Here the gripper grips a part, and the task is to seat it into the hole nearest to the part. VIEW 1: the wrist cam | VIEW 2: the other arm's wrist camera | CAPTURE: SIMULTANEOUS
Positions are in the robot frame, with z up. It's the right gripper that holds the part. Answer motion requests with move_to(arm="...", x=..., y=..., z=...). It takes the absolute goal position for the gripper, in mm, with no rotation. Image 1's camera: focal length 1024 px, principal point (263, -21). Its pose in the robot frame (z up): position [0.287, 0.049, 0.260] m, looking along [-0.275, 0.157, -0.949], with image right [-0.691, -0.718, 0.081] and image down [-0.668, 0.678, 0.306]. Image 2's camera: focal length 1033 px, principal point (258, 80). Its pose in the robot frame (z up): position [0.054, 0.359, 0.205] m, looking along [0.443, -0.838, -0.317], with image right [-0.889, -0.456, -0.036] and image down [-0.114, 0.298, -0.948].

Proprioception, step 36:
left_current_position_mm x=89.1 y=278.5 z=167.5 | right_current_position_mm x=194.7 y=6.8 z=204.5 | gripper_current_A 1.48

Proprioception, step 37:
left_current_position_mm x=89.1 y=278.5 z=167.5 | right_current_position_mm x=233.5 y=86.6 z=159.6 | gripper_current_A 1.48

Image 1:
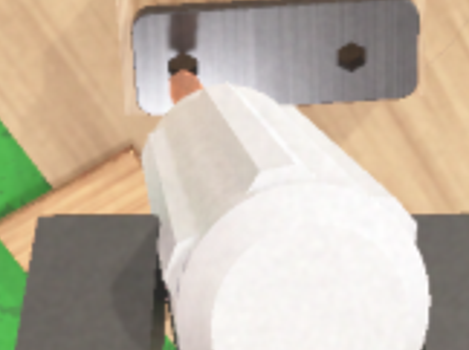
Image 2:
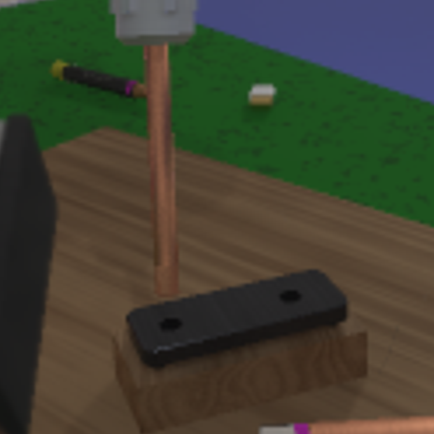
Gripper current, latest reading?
1.48 A
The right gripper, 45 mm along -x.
move_to(arm="right", x=188.5, y=86.6, z=159.6)
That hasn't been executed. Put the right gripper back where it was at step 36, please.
move_to(arm="right", x=194.7, y=6.8, z=204.5)
